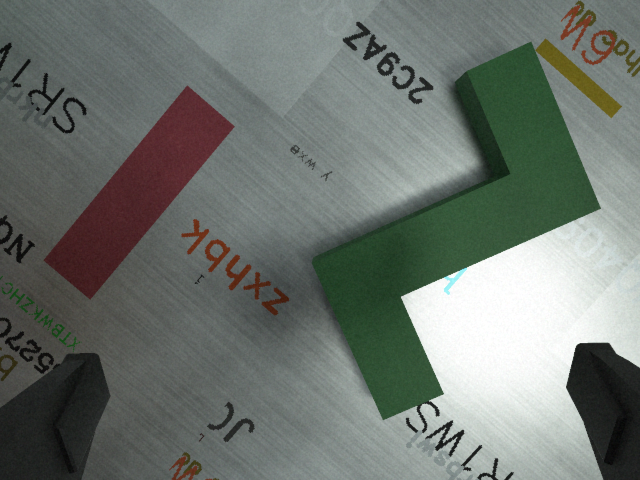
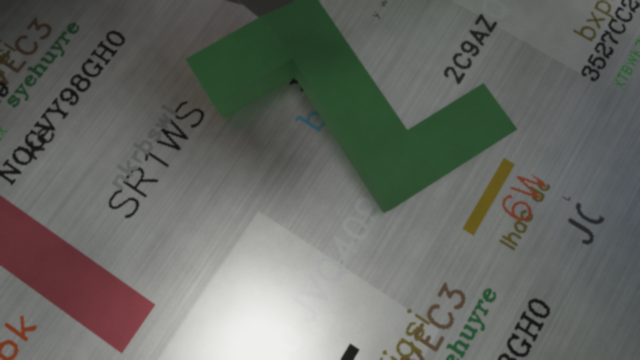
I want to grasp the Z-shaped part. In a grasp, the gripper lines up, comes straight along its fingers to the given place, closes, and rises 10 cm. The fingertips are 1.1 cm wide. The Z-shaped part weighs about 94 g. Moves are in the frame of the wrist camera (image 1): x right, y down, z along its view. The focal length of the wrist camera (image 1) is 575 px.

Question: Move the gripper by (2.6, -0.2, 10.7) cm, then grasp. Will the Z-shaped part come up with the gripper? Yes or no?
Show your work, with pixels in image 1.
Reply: Open fingertips: (262, 310) and (518, 305)
Their height above the table: 0.5 cm
Way in: clear.
The fingers overlap it by 2.0 cm from their tips.
Width at the pads: 3.8 cm
Once gripped, the pads press on it head-on.
Weight: about 94 g
Center of mass: (449, 234)
The pads can hold that.
Answer: Yes

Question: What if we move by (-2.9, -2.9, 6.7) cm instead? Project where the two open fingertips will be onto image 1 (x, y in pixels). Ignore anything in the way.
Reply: (94, 244) and (400, 237)
